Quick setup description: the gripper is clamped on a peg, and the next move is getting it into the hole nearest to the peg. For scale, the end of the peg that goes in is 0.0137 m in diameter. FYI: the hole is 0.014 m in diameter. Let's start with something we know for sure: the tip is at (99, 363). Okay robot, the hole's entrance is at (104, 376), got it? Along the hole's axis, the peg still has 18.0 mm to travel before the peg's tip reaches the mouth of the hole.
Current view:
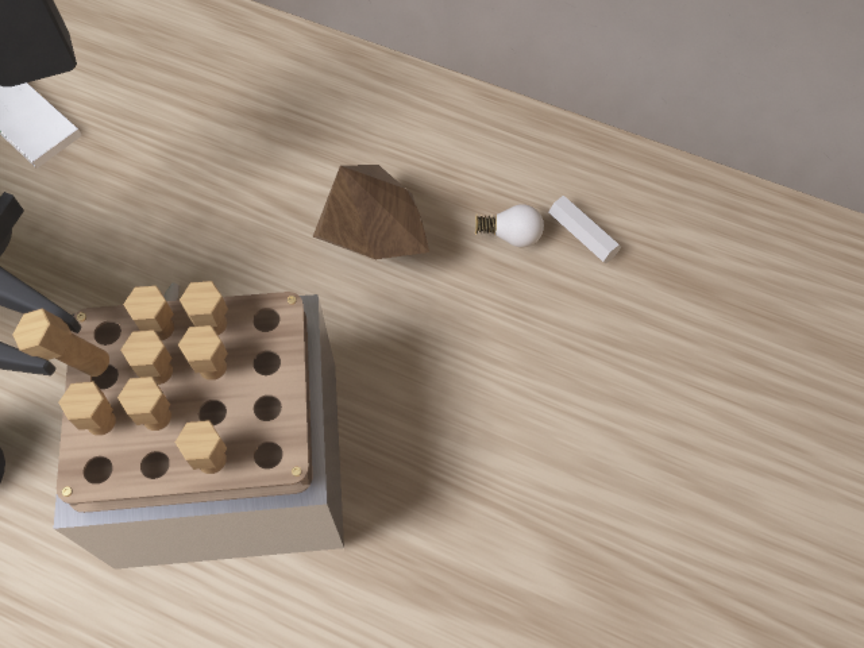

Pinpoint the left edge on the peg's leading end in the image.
(89, 365)

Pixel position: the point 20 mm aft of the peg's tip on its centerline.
(69, 349)

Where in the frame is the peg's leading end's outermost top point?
(100, 352)

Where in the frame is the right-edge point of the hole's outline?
(118, 376)

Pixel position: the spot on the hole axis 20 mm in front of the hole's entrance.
(91, 360)

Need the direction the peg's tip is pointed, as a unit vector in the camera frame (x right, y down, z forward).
[0.37, 0.38, 0.85]

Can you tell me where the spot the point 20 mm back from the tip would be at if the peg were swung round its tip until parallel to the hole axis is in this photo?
(84, 346)

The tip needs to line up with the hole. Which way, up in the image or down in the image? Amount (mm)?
1 mm up

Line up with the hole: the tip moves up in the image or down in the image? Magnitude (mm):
1 mm up

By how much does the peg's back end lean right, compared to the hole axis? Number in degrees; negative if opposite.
-22

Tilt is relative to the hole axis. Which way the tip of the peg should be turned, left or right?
It should be turned to the left.

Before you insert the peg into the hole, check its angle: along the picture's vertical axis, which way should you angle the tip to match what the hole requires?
Down

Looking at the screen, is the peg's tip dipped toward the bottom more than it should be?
No

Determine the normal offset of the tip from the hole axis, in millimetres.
3
